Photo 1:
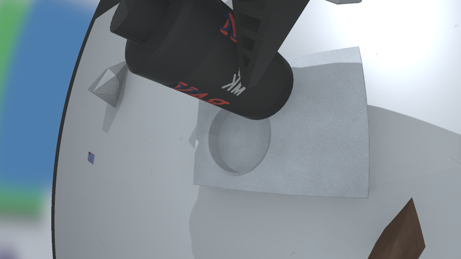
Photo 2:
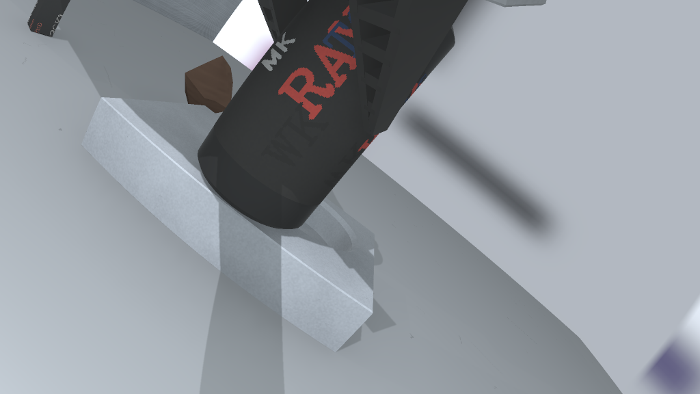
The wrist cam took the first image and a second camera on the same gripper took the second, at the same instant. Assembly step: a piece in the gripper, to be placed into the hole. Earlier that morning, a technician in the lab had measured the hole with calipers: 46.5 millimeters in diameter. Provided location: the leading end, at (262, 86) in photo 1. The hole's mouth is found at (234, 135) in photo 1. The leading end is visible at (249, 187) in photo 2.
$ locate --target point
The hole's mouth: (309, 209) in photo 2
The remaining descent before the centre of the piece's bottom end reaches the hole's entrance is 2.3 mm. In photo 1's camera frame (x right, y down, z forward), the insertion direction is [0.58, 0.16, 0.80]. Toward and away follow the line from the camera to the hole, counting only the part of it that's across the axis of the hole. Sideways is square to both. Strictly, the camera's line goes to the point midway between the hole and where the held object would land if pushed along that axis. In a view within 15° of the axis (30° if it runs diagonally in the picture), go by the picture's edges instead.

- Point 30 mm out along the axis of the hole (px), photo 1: (202, 127)
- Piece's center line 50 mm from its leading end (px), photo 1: (203, 49)
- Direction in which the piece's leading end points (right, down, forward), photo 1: [0.61, 0.19, 0.77]
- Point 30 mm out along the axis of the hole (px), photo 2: (353, 150)
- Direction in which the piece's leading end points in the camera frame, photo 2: [-0.63, 0.74, 0.23]
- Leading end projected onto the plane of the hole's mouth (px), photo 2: (246, 193)
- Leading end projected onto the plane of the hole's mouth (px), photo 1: (263, 87)
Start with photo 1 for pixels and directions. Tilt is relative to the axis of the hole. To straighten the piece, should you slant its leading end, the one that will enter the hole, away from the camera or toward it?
away
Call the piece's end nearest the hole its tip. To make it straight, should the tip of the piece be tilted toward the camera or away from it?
The tip should be tilted 3° away from the camera.
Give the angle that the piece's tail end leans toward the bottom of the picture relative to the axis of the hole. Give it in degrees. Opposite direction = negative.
0
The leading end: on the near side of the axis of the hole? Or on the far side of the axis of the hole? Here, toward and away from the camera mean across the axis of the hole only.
Near side
